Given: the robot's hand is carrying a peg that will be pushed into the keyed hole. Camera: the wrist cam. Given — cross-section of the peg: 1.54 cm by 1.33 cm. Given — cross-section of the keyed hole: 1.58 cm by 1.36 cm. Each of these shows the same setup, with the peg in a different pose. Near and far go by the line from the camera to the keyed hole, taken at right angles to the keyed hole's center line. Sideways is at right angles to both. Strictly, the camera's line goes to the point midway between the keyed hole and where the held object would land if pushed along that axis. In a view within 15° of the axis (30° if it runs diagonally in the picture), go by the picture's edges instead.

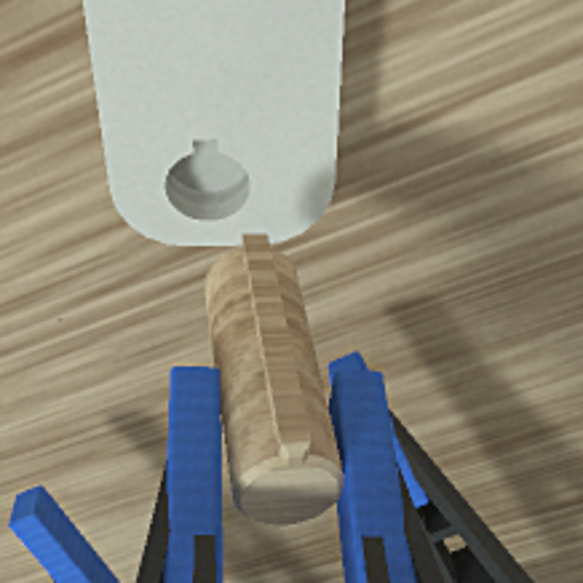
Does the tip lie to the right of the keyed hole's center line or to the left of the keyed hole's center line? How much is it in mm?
6.0 mm right
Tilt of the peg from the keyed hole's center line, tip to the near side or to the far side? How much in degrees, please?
1° to the far side
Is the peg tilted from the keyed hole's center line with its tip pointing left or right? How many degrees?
5° left
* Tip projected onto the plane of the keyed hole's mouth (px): (245, 176)
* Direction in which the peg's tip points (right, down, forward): [-0.14, -0.72, 0.68]

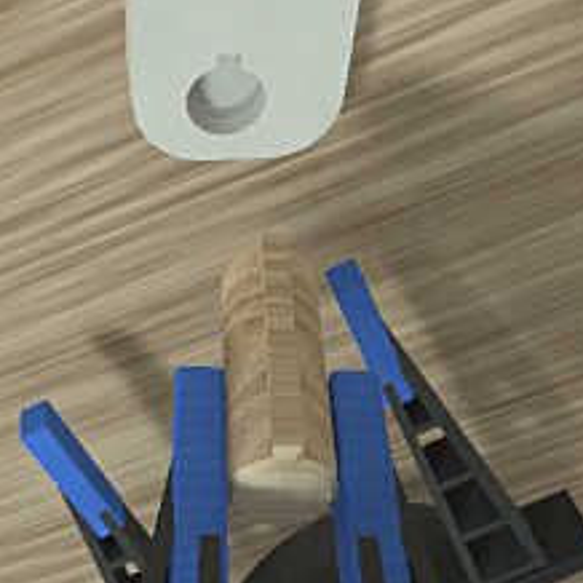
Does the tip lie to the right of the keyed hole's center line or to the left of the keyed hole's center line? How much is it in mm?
0.0 mm
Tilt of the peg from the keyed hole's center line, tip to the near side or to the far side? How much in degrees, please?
5° to the far side
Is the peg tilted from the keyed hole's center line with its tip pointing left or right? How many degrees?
7° right
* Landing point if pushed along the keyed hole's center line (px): (226, 101)
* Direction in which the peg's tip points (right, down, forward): [-0.05, -0.73, 0.68]

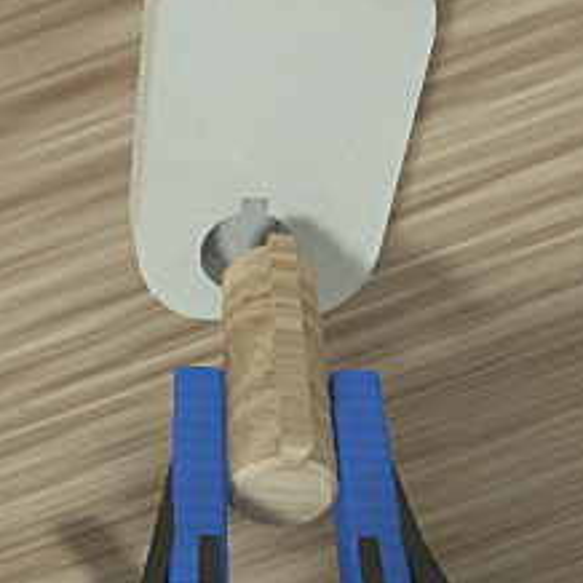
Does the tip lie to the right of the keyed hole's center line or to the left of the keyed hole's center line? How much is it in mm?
1.8 mm right
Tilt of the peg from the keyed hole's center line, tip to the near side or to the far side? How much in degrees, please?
4° to the near side
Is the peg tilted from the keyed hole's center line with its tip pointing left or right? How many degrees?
11° right
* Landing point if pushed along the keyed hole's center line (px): (262, 258)
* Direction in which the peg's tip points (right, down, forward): [-0.05, -0.73, 0.68]

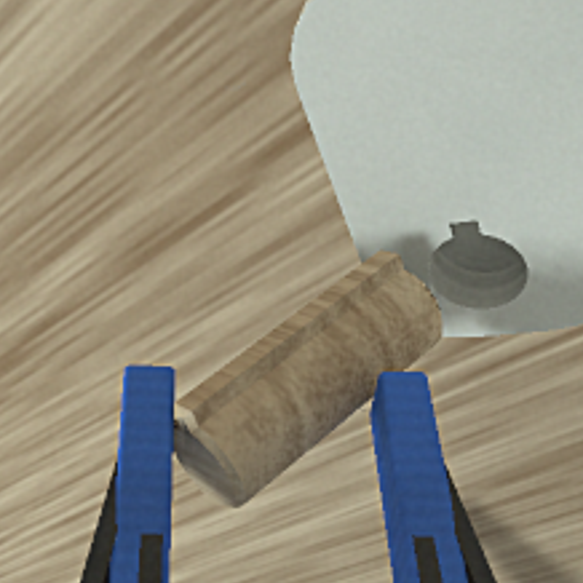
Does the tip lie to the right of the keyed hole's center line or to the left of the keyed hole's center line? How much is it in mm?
8.4 mm left
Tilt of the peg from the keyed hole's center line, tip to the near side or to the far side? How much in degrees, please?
3° to the near side
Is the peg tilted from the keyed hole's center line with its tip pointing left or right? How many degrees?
32° right
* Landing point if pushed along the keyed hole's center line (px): (413, 279)
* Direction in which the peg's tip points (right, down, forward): [0.71, -0.54, 0.45]

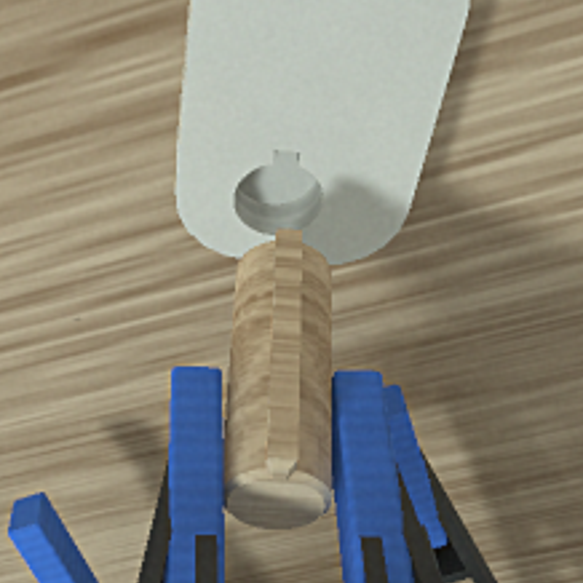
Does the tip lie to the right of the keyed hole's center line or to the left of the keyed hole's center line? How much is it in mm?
0.0 mm
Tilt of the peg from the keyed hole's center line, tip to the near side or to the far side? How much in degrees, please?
4° to the near side
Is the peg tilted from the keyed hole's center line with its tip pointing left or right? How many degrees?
5° right
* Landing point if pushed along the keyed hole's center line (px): (278, 200)
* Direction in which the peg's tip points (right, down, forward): [0.03, -0.78, 0.62]

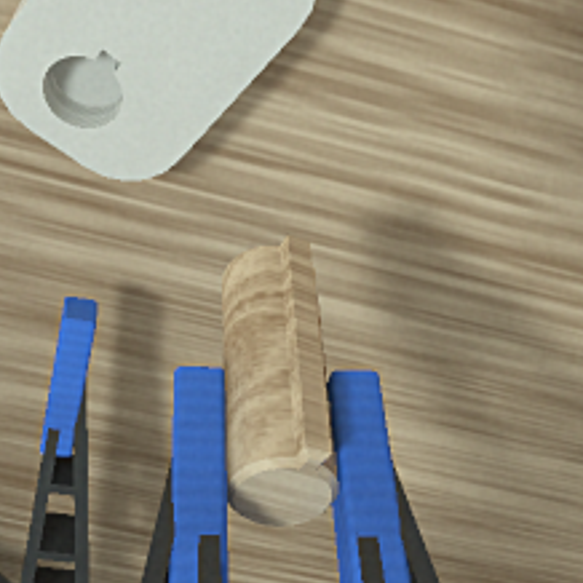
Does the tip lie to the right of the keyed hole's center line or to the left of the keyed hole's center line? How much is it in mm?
33.8 mm right
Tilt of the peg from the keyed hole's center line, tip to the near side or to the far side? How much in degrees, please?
2° to the near side
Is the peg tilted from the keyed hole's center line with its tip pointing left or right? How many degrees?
6° left
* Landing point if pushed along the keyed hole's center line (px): (280, 120)
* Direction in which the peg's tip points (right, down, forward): [-0.05, -0.73, 0.68]

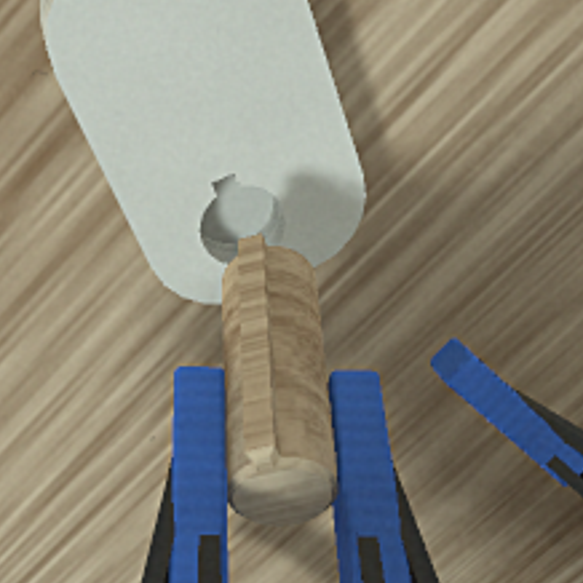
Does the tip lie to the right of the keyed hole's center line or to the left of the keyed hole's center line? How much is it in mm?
0.0 mm
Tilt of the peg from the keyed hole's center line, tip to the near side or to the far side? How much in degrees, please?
7° to the near side
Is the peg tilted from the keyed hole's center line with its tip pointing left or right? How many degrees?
15° right
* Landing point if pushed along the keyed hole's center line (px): (243, 226)
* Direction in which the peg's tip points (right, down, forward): [-0.05, -0.73, 0.68]
